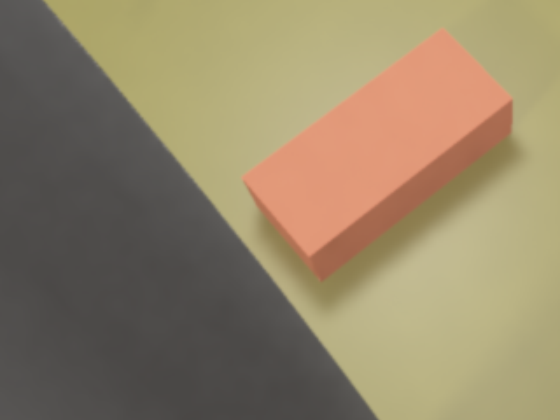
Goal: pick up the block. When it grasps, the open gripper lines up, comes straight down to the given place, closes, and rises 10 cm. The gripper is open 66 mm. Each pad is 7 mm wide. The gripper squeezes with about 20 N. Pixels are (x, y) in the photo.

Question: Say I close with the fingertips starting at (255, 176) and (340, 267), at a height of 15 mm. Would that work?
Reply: Yes.
